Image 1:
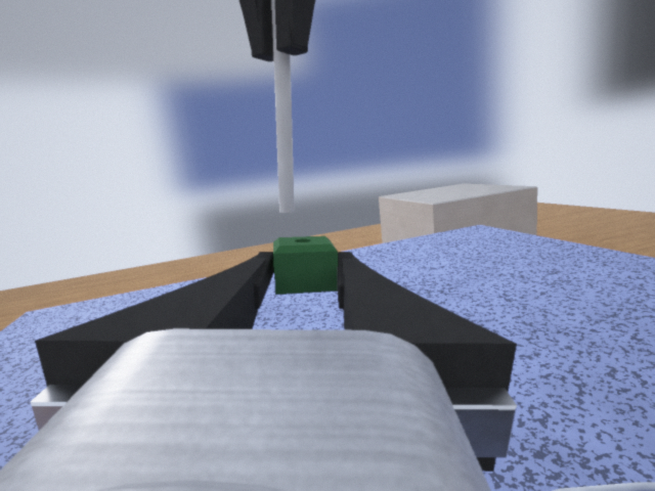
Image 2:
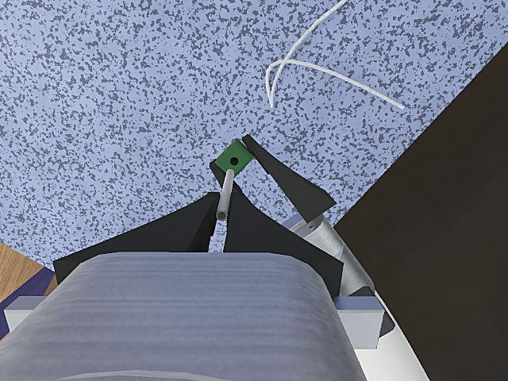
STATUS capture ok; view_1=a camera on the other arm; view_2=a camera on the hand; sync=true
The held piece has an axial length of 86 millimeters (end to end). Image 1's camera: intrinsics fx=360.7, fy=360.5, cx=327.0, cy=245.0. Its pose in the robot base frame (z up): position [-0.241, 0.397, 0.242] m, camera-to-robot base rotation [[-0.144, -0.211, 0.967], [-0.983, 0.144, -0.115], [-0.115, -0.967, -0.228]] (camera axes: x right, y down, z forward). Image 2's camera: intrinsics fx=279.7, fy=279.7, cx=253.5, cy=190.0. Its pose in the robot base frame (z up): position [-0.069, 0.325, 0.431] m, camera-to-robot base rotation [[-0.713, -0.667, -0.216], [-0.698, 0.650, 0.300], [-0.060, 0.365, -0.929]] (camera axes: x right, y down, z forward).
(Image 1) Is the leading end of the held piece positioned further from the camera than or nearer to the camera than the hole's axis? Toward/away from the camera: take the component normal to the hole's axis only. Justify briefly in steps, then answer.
Image 1: leading end at (286, 211), hole at (302, 240)
Image 2: leading end at (230, 172), hole at (234, 161)
Let g be the gap along the axis, d the offset away from image 1's camera, and s the offset to the right in image 1
s ≈ -6.2 mm
In image 1 it looks 11.9 mm out along the axis: 0.98 g + 0.22 d = 11.9
In image 2 it looks -1.3 mm across the axis (right is positive): -0.81 d + 0.59 s = -1.3
Solving: g = 12.8 mm, d = -2.9 mm
Answer: nearer
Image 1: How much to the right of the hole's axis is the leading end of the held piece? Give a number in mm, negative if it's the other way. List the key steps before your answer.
Leading end at (286, 211), hole at (302, 240)
Gap along the axis ≈ 12.9 mm
Pushed straight in, it lands at (287, 242)
Its miss has a component of 14.9 px to the left
Scale that way ≈ 2.39 px/mm
Offset = 14.9 / 2.39 = 6.2 mm
Answer: -6.2
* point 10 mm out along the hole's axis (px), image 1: (302, 217)
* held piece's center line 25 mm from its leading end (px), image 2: (228, 181)
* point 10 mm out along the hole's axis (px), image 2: (233, 164)
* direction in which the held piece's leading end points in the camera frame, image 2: [-0.03, -0.31, 0.95]
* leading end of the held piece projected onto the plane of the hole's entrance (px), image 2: (231, 169)
